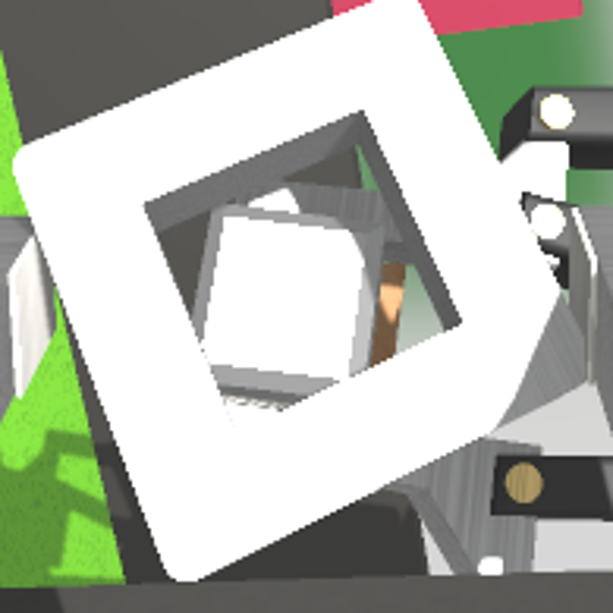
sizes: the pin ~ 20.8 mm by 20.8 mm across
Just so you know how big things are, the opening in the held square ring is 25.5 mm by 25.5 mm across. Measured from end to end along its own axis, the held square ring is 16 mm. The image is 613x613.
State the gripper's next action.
Tilt the held square ring's rear end 2 deg left, pivoting on its leading end. Twist it 32 deg clockwise, as seen from its rear end. Shift the held square ring 2.1 mm left. Then guide it straight on.

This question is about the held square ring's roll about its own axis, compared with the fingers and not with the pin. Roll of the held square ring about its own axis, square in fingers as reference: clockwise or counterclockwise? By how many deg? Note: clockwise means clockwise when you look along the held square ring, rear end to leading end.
Counterclockwise, 24 deg

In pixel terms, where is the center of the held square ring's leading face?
(302,287)

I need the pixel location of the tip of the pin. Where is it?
(284,296)

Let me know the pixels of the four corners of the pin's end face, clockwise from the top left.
(225,216), (366,234), (346,379), (199,361)

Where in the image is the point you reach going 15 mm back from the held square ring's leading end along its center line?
(302,264)

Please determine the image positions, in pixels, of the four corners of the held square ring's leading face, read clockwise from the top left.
(32,187), (401,32), (575,389), (186,585)

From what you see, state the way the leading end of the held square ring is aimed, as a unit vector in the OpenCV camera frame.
[-0.10, 0.36, 0.93]

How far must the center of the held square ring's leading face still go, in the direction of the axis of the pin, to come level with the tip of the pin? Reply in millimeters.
Can't tell exactly from nearly end-on: roughly 0 to 15 mm. A side view would help.

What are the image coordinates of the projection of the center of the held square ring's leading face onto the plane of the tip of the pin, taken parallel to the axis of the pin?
(303,291)

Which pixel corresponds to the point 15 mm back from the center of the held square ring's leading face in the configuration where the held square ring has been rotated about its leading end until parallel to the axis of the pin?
(297,260)

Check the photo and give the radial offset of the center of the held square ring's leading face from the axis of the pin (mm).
2.2 mm
